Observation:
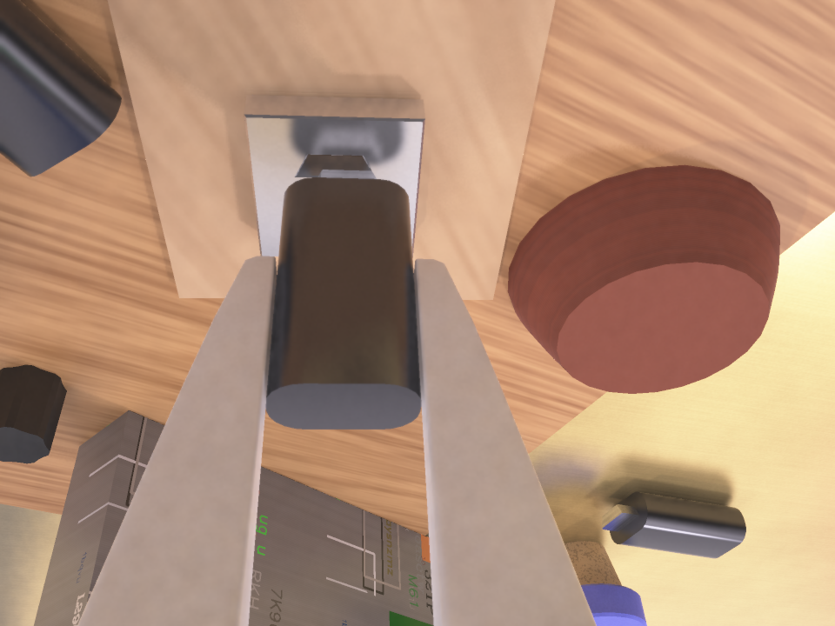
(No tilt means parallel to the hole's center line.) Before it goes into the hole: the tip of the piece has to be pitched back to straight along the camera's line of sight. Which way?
Away from the lens
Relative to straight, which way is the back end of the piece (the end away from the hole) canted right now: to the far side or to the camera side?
Far side
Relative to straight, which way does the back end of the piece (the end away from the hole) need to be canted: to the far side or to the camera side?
Camera side
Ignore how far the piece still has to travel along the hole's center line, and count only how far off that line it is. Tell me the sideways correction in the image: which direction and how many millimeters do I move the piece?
Left, 2.2 mm
